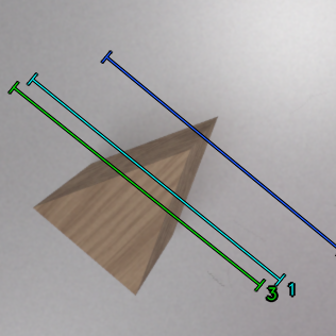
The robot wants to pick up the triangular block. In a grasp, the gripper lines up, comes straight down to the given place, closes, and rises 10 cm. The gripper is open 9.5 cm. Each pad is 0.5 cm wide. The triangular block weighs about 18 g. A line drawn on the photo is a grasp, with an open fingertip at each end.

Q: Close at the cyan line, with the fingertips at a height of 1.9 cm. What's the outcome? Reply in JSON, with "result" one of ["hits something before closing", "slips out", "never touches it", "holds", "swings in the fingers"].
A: {"result": "holds"}
